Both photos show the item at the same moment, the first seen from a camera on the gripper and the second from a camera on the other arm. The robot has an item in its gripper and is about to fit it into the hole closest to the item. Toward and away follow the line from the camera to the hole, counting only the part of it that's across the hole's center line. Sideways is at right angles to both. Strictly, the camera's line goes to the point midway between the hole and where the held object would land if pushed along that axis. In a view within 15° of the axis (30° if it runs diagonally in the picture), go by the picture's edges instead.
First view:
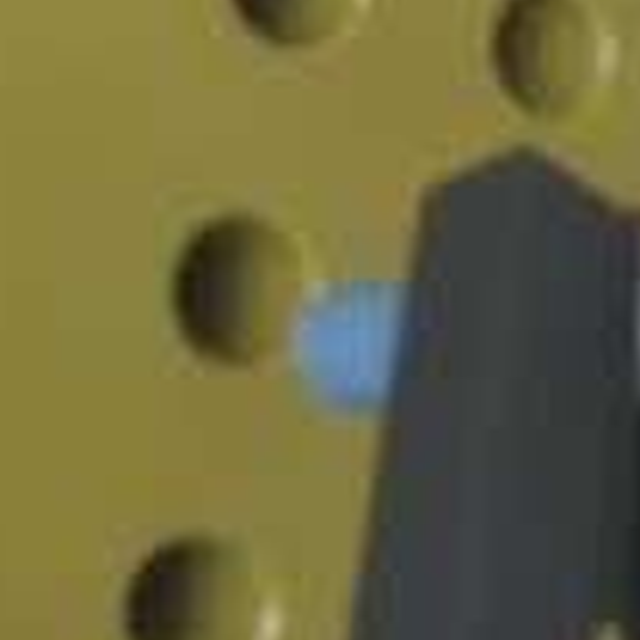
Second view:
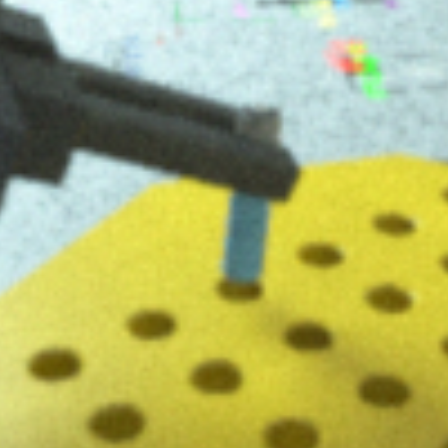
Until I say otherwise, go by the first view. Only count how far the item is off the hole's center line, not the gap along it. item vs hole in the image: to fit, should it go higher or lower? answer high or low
high
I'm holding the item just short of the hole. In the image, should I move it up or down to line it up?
up
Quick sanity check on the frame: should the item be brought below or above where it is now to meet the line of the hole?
Above
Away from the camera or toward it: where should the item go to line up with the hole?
Toward it
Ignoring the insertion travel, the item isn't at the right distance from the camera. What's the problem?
It's too far from the camera.
